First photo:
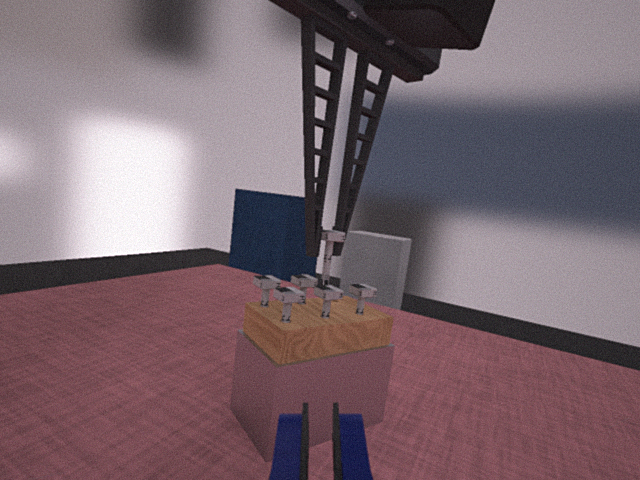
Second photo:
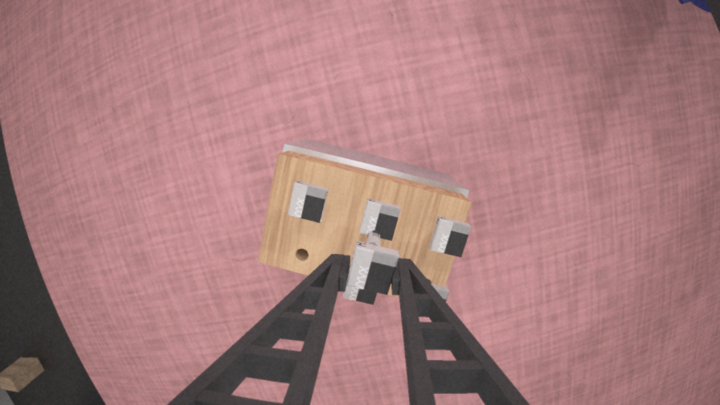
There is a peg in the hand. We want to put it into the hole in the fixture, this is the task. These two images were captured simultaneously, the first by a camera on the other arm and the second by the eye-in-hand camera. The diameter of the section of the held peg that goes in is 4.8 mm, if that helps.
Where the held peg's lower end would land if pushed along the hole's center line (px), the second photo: [374, 223]

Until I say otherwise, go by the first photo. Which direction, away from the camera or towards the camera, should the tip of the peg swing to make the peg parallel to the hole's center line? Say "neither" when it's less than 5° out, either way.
neither
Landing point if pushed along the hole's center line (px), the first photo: [320, 313]
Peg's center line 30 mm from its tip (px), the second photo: [372, 268]
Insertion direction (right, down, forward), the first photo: [-0.12, 0.98, 0.14]
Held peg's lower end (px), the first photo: [324, 284]
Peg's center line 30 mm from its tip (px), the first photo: [330, 235]

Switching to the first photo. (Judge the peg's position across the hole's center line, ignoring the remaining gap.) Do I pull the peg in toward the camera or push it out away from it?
Push it out away from the camera, 33.6 mm.

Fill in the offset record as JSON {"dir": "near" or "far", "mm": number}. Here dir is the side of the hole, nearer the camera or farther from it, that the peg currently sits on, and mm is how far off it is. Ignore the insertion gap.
{"dir": "near", "mm": 33.6}
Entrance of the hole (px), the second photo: [301, 255]
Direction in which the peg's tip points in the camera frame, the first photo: [-0.11, 0.99, 0.13]
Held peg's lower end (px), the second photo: [373, 236]
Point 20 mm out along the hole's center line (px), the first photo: [337, 273]
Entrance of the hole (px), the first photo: [334, 300]
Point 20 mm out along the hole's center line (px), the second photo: [291, 272]
